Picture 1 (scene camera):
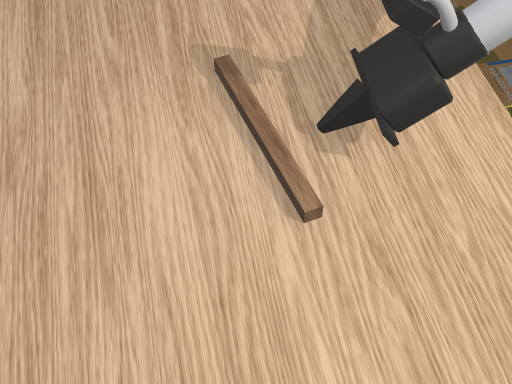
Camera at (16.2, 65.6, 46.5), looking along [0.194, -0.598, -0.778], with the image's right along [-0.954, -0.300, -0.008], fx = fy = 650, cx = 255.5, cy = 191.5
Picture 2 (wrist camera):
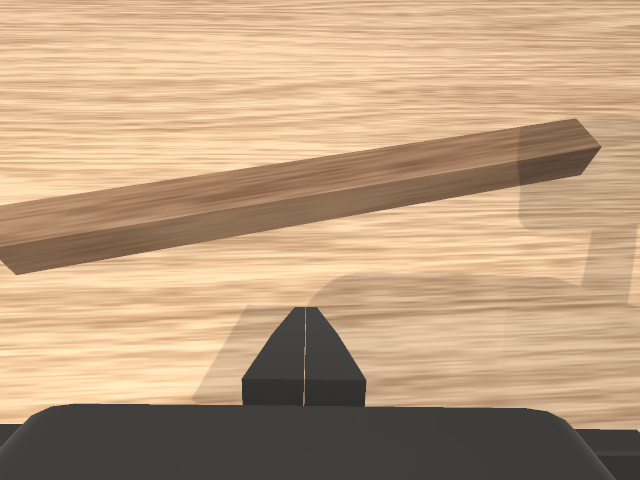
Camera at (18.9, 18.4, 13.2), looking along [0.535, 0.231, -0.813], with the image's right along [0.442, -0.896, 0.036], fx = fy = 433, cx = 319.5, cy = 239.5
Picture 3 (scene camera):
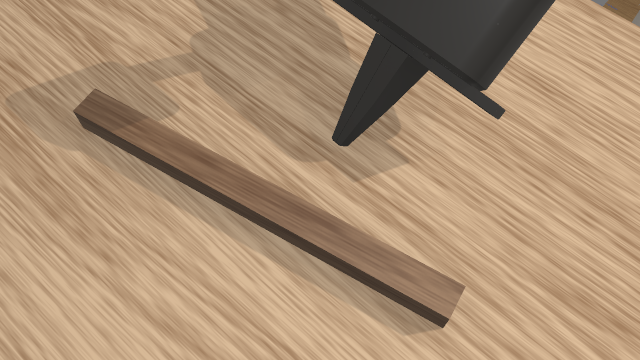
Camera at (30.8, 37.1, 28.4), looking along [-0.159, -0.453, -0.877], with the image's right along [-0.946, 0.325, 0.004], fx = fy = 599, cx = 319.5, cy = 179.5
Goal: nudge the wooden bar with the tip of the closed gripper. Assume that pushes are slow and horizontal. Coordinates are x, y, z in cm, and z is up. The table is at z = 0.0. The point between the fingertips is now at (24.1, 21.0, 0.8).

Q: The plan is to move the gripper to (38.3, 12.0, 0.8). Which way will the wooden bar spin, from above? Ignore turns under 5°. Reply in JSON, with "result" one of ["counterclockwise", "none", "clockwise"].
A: {"result": "none"}

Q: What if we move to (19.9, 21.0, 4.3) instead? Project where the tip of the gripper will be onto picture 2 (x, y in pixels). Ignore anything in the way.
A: (211, 415)

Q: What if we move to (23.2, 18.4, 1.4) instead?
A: (376, 377)

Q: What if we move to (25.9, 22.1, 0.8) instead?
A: (301, 262)

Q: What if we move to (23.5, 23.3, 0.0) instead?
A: (234, 315)
